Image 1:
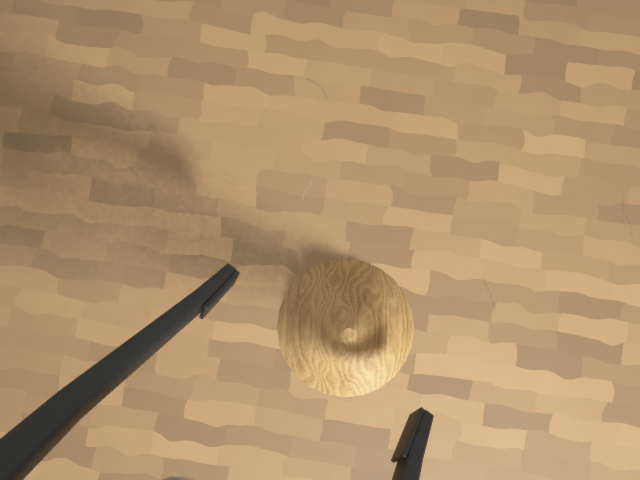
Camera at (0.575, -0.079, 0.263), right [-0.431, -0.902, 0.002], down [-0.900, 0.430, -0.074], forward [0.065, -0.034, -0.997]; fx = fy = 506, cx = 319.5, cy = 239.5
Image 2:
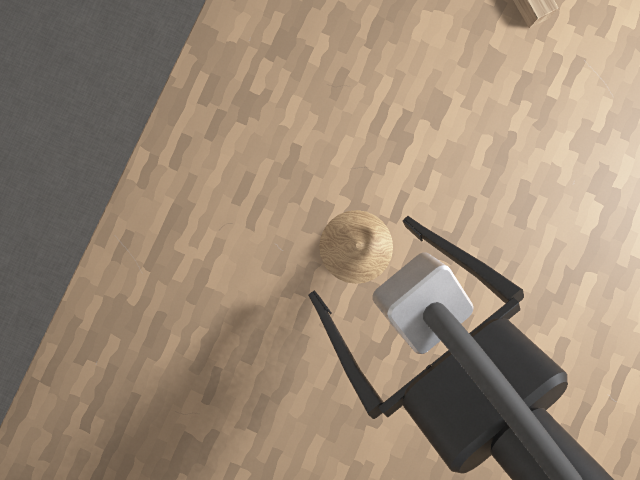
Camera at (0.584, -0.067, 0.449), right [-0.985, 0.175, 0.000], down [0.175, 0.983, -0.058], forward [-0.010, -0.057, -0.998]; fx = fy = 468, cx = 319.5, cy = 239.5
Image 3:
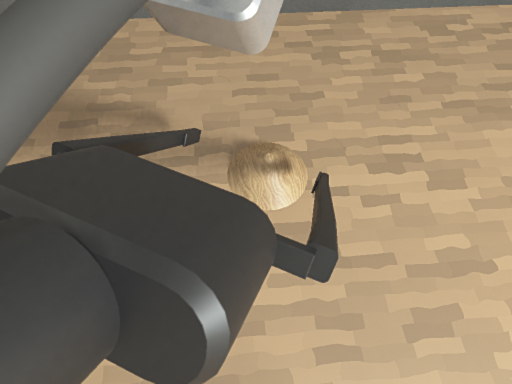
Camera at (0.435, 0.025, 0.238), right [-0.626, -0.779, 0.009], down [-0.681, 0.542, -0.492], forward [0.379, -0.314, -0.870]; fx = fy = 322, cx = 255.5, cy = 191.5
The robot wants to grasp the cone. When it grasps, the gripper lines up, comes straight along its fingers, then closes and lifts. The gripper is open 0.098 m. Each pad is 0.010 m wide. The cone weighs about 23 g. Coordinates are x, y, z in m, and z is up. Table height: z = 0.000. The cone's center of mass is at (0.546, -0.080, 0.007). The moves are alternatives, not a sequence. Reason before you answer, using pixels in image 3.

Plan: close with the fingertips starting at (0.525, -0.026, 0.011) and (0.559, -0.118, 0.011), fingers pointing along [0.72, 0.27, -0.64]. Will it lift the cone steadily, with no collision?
Open fingertips: (232, 221) and (291, 136)
Their height above the table: 0.011 m
Way in: clear.
The fingers overlap it by 0.015 m from their tips.
They meet a corner or a slope.
That's too steep for friction to hold.
Answer: No

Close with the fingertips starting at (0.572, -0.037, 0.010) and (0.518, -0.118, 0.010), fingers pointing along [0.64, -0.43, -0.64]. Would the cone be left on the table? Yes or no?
Open fingertips: (208, 174) and (323, 167)
Their height above the table: 0.010 m
Way in: clear.
The fingers overlap it by 0.015 m from their tips.
They meet a corner or a slope.
That's too steep for friction to hold.
Answer: Yes
